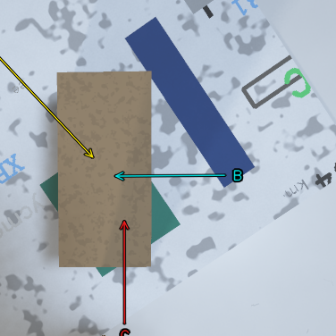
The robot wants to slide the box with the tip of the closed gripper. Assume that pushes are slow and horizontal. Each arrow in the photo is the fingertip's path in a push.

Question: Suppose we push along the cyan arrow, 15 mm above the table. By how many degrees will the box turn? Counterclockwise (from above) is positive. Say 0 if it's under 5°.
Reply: 0
